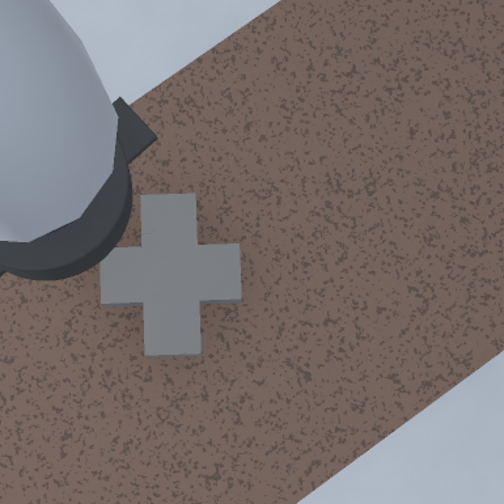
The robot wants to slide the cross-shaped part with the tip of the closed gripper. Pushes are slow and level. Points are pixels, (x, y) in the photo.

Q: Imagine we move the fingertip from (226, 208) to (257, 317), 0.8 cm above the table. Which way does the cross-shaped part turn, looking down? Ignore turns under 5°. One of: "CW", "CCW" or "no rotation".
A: CW

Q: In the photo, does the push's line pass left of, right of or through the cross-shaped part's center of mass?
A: Right of it

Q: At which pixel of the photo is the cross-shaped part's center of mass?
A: (170, 275)

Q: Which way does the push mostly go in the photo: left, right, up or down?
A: down
